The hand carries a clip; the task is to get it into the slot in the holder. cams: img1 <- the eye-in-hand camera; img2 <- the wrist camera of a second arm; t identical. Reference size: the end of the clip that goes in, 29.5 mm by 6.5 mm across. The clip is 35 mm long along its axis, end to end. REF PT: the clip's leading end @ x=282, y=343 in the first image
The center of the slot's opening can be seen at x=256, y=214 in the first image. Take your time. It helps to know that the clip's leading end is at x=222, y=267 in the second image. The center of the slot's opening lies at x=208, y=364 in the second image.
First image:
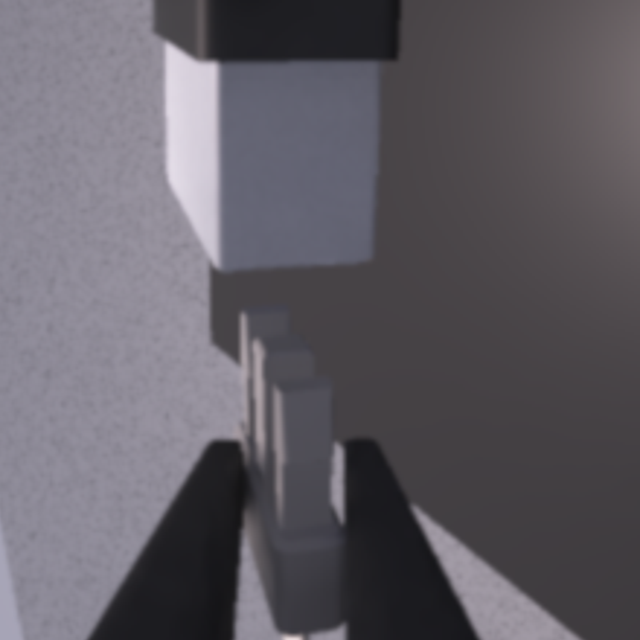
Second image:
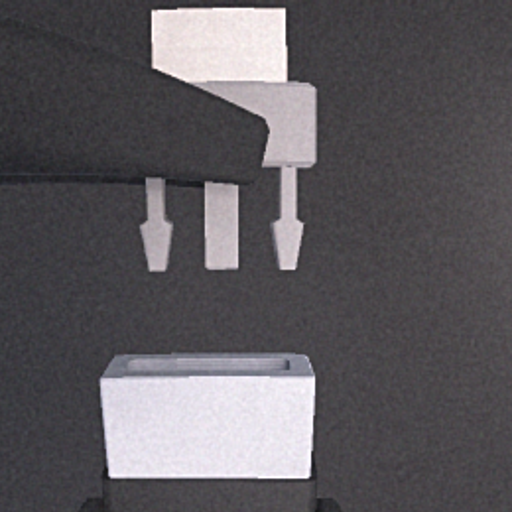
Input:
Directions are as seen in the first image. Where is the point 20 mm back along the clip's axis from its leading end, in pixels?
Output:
x=285, y=478
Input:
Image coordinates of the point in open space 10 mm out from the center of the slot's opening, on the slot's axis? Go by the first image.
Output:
x=256, y=295
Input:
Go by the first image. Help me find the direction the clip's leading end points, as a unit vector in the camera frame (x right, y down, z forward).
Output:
[0.00, -0.86, -0.50]
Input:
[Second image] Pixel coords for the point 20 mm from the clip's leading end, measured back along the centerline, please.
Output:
x=220, y=161
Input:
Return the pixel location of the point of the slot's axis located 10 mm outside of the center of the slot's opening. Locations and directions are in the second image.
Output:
x=207, y=312
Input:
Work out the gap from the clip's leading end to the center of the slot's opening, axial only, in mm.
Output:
18
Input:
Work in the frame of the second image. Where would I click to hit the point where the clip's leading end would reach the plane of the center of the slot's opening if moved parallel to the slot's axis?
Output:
x=223, y=358
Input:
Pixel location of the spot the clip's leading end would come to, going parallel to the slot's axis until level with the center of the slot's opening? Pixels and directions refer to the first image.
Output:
x=284, y=206
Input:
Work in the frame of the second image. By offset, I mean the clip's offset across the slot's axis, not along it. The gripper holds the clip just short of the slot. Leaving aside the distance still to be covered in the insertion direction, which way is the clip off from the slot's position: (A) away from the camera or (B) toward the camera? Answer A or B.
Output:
A
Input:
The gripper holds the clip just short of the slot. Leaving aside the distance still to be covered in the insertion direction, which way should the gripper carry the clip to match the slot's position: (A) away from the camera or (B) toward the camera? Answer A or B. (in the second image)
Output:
B
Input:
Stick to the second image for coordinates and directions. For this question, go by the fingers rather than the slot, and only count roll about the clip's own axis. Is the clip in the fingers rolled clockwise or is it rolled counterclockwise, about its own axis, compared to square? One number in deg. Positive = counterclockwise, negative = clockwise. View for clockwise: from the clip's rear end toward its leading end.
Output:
-15
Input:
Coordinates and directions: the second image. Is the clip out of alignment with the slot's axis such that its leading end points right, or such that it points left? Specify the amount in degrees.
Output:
0 degrees
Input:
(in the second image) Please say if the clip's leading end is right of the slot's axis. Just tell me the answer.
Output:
Yes
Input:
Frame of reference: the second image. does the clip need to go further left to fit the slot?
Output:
yes
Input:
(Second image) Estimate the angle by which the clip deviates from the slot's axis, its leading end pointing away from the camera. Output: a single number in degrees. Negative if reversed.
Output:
-1
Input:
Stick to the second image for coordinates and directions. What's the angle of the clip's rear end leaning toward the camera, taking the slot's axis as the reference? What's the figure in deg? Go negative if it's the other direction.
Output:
-1
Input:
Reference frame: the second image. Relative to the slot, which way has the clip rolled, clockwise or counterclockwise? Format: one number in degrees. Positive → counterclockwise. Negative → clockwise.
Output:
2
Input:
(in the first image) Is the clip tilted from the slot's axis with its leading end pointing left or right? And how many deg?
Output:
1 degree left
